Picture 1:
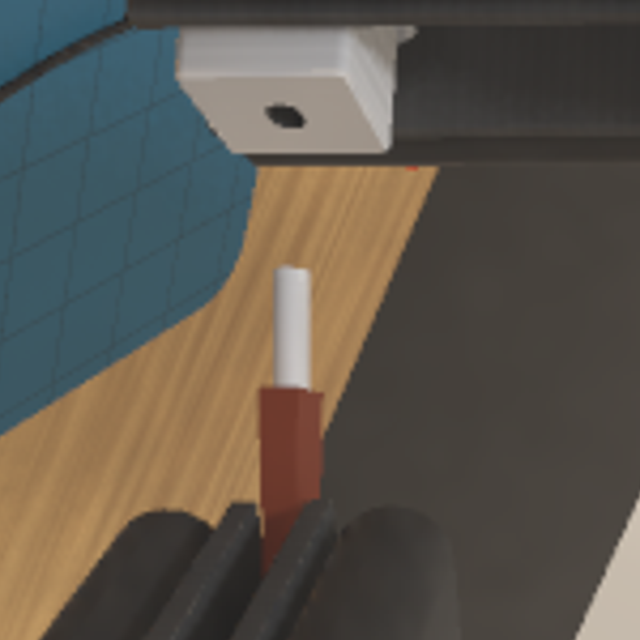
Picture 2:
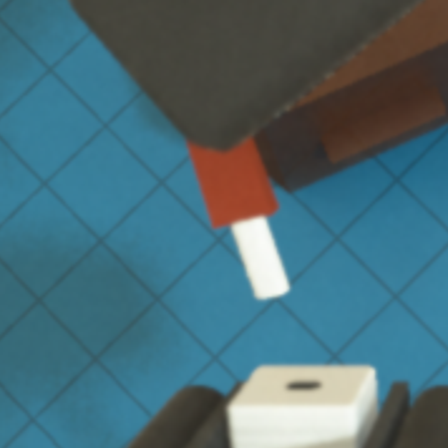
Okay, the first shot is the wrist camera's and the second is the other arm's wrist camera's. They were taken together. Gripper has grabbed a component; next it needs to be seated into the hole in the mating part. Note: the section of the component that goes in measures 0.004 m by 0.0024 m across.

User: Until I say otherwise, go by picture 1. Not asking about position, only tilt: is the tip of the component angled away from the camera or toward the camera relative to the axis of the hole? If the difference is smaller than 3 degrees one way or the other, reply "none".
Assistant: Toward

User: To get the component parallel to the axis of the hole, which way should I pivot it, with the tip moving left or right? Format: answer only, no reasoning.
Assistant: Right

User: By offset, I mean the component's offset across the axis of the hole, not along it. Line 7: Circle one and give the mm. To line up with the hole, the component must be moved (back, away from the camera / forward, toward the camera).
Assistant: Forward, toward the camera, 2.1 mm

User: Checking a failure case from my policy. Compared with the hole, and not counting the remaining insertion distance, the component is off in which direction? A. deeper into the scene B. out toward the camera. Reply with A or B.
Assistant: A
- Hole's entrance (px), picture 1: x=285, y=116
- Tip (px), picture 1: x=291, y=270
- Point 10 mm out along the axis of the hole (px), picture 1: x=276, y=234
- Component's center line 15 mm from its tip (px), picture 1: x=291, y=459
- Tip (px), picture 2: x=273, y=293
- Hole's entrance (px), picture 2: x=303, y=385
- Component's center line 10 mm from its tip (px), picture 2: x=245, y=214
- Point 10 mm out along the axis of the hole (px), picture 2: x=296, y=308
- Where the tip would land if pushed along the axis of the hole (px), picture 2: x=282, y=387
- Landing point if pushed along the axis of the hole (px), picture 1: x=302, y=129
